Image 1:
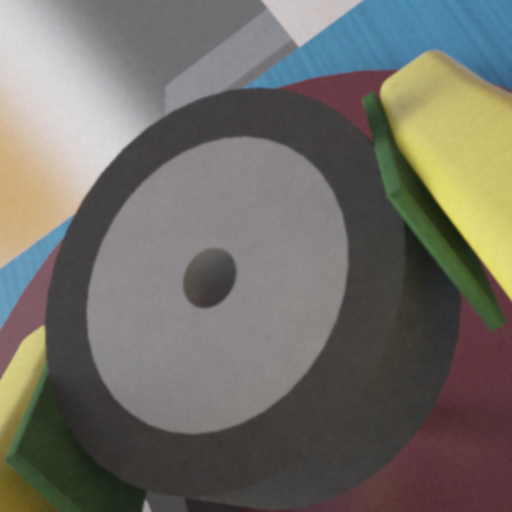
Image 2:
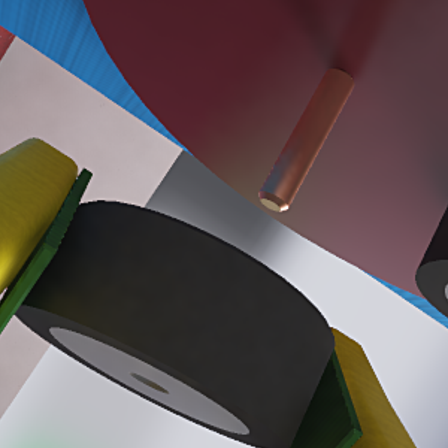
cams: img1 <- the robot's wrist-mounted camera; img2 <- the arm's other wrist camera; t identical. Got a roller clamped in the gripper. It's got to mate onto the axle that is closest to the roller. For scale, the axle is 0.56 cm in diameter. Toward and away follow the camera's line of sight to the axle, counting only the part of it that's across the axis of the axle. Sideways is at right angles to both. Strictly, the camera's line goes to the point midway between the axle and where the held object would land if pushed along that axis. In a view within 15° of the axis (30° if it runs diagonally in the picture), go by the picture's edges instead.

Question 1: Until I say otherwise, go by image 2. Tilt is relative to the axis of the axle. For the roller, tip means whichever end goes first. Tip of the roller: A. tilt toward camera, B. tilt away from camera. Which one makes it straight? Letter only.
A

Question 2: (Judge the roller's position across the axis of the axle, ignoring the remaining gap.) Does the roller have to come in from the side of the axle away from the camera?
No

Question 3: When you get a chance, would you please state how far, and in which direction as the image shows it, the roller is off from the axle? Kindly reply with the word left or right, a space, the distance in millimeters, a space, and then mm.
left 3.7 mm

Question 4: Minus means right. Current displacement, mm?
3.7 mm
